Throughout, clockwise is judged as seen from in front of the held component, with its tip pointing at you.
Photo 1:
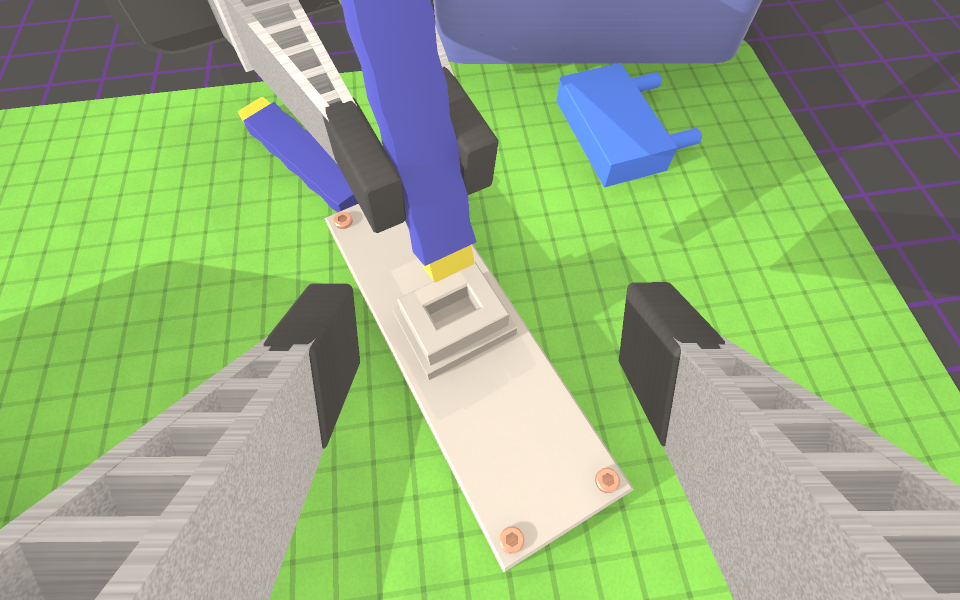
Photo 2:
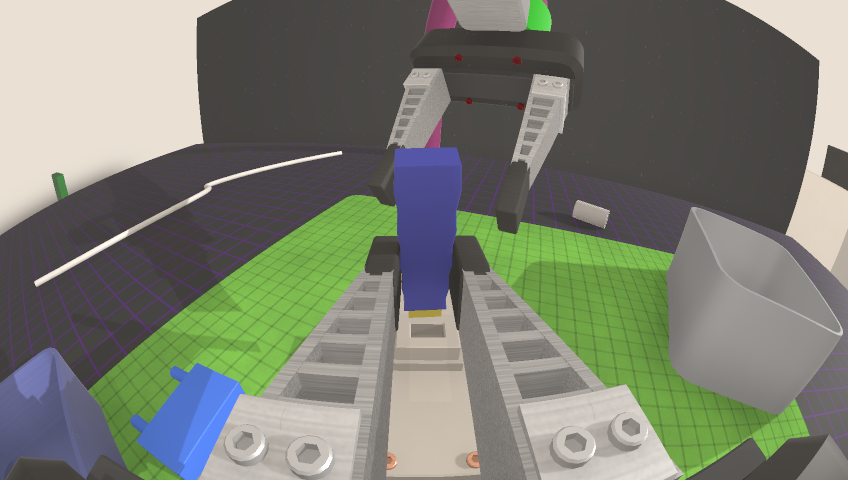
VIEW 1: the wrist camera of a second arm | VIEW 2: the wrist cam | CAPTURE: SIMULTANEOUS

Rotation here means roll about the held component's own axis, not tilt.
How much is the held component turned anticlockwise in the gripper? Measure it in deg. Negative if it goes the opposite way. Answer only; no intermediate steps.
-2
